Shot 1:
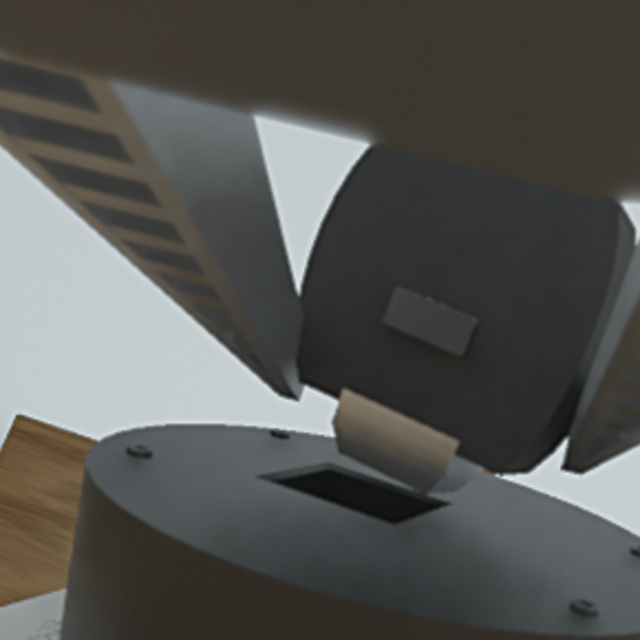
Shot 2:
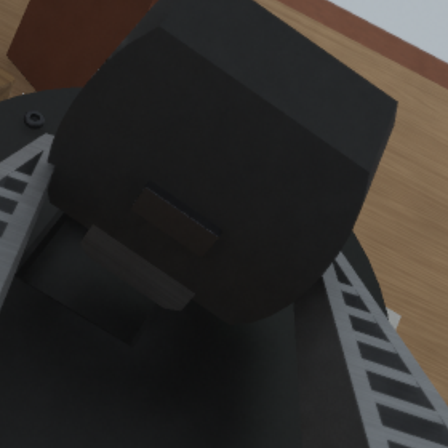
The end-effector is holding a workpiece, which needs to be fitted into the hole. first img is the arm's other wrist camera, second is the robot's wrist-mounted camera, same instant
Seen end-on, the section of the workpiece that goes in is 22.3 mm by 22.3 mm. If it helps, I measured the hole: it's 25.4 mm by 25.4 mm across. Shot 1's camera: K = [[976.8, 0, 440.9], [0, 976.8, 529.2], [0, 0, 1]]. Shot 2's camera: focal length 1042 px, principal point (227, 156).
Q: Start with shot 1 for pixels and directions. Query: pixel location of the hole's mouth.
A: (358, 490)

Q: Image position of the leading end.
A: (399, 472)

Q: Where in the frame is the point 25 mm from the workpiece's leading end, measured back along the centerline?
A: (453, 341)

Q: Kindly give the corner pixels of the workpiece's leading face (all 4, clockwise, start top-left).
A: (338, 453), (376, 453), (456, 491), (425, 495)

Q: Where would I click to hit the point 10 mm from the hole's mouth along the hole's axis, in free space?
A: (370, 437)

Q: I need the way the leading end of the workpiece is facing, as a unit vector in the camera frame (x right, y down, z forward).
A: [-0.38, 0.90, 0.20]

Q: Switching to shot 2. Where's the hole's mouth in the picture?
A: (105, 261)

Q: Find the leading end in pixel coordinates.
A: (143, 252)

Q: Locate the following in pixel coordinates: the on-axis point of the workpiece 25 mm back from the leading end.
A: (201, 176)

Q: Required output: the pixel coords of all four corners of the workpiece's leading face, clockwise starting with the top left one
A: (125, 200), (197, 250), (164, 308), (86, 256)

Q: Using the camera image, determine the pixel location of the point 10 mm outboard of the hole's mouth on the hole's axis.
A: (117, 232)

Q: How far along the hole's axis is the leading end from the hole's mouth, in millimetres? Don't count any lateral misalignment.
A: 4.8 mm

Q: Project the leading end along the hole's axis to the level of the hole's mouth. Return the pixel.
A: (137, 266)

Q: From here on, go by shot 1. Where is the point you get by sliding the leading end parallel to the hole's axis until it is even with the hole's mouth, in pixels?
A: (393, 498)

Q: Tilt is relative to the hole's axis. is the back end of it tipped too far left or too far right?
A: right

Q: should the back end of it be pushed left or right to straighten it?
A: left

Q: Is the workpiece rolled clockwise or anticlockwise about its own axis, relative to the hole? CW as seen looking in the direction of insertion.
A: Anticlockwise

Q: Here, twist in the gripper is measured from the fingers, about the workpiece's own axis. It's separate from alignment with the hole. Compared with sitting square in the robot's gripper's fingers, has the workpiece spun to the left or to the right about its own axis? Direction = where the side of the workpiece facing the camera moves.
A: Left

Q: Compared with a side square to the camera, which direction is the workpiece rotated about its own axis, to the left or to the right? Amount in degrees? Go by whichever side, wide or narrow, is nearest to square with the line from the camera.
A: 19° left

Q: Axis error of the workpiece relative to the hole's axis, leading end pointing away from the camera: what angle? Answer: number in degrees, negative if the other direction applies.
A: -2

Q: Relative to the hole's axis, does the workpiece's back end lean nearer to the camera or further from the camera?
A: Further

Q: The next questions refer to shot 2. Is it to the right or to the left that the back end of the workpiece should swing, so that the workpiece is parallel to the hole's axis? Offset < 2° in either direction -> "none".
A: Left

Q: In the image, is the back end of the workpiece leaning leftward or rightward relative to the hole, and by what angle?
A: Rightward, 8°
